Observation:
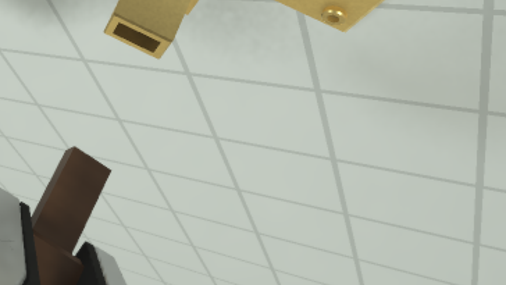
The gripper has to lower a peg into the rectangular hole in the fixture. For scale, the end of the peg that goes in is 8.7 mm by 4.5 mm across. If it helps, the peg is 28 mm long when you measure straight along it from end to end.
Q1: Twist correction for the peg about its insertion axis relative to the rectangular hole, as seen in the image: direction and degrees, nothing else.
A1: counterclockwise 13°
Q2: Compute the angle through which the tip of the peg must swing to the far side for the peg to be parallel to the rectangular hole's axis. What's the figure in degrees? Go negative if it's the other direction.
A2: -1
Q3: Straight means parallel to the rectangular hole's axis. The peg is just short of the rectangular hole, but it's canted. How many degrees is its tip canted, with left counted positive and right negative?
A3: -2°
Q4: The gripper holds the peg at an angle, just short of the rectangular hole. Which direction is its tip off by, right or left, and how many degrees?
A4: Right, 2 degrees
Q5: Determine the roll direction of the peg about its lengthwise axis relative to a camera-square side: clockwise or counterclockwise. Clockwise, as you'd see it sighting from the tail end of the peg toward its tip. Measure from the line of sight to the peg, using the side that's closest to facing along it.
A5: clockwise
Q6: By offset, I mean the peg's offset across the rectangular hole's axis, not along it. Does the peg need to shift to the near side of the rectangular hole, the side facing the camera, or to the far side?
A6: near
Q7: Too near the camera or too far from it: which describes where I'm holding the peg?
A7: Too far from it.
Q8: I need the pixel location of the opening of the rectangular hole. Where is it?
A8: x=136, y=37
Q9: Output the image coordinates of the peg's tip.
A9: x=88, y=160
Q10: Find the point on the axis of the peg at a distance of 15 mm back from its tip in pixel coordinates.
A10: x=55, y=227
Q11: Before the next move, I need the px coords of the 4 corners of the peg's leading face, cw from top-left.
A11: x=65, y=150, x=74, y=145, x=111, y=170, x=101, y=174
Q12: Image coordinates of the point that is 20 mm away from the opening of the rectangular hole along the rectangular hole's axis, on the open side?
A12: x=97, y=121
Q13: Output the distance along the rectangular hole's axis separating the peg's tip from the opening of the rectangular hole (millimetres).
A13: 23.7
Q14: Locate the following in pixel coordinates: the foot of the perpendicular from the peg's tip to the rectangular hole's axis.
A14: x=90, y=138
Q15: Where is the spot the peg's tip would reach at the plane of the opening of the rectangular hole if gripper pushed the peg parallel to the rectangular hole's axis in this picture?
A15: x=131, y=64
